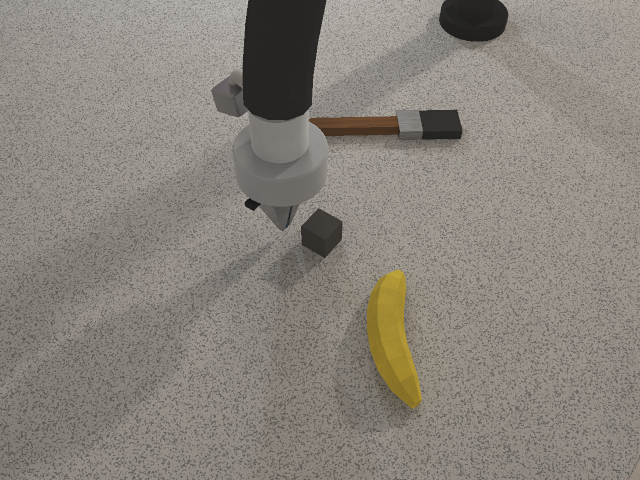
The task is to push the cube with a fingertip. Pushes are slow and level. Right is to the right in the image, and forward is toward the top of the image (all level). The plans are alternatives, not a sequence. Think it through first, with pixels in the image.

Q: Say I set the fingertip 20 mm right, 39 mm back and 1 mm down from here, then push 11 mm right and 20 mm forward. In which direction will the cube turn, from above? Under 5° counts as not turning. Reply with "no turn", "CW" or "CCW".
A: Center of mass: (321, 233)
Path: (304, 259) to (317, 242)
The line of the push goes through the center of mass.
That leaves almost no lever to turn it.
Answer: no turn

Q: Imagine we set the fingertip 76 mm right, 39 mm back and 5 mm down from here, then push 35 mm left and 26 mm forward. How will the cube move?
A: Center of mass: (321, 233)
Path: (363, 262) to (326, 240)
The line of the push goes through the center of mass.
That leaves almost no lever to turn it.
Answer: It slides along with almost no turn.
